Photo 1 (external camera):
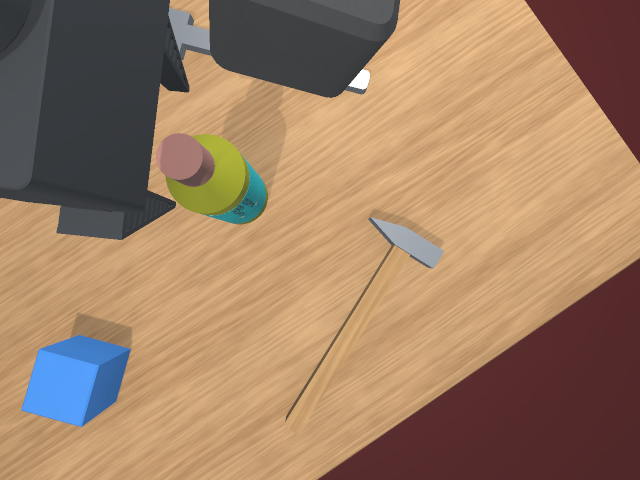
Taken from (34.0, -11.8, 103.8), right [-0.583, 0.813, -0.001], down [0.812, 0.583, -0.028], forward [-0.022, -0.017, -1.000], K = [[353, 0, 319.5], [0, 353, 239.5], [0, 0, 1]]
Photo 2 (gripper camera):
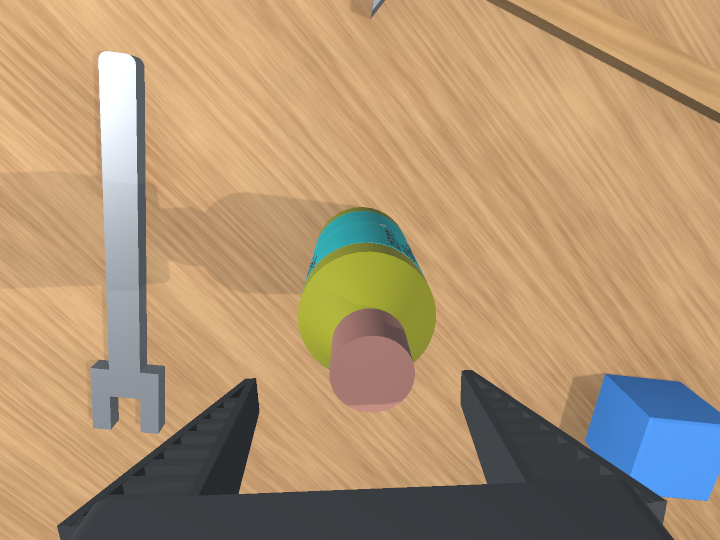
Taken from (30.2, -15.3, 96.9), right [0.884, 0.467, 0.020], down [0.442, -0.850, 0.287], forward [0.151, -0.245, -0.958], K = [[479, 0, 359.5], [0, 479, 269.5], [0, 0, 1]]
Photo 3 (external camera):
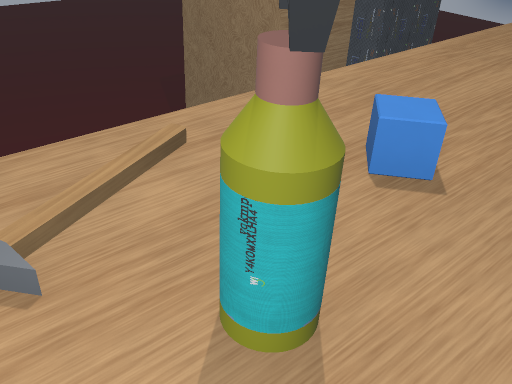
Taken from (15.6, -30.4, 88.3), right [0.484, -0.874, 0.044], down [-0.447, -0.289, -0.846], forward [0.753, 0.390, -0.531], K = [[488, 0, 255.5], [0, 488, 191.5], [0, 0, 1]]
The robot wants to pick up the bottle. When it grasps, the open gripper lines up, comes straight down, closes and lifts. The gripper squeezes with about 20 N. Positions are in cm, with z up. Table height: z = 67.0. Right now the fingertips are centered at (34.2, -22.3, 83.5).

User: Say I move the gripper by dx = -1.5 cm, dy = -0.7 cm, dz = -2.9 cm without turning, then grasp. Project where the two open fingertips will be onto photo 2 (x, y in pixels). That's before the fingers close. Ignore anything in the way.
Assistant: (226, 351) and (398, 344)

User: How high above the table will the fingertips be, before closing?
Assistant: 13.7 cm

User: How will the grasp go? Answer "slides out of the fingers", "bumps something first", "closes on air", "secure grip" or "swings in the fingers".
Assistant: bumps something first
